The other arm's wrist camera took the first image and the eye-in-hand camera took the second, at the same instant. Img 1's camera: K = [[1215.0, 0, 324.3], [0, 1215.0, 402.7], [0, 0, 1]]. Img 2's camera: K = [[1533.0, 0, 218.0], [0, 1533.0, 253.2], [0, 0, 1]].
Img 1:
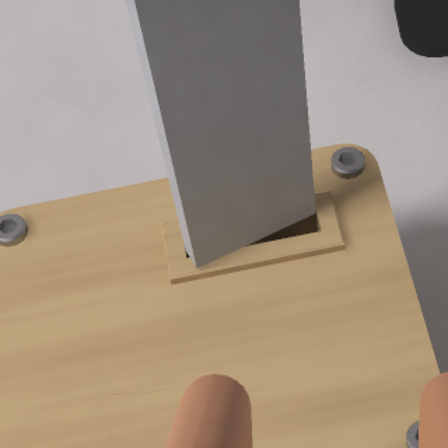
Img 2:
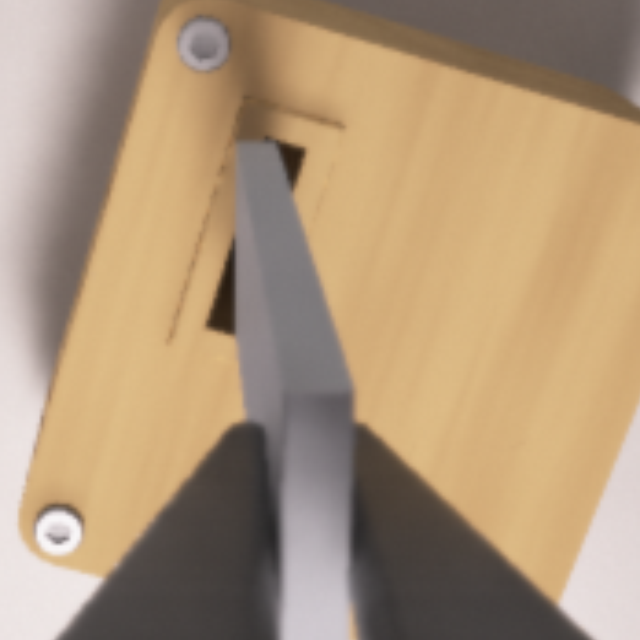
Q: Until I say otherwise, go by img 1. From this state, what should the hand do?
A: Twist the held tile 17 degrees clockwise, as seen from its tail end. Then push it straight in.
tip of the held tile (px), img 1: [251, 232]
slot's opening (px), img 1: [251, 233]
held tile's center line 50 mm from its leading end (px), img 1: [218, 21]
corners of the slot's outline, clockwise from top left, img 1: [182, 235], [315, 208], [321, 231], [186, 258]
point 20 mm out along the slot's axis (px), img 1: [238, 160]
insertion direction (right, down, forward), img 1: [0.05, 0.48, 0.88]
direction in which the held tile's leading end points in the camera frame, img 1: [0.04, 0.48, 0.88]
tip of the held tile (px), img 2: [255, 240]
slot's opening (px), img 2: [255, 239]
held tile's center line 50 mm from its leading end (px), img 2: [283, 386]
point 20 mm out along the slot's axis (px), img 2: [263, 289]
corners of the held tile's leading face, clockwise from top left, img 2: [235, 141], [275, 141], [273, 336], [235, 337]
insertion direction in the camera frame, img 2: [-0.02, -0.27, 0.96]
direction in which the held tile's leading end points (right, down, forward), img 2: [-0.03, -0.26, 0.97]
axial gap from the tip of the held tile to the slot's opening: 0.3 mm
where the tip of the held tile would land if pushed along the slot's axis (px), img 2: [255, 240]
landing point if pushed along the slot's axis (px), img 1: [251, 233]
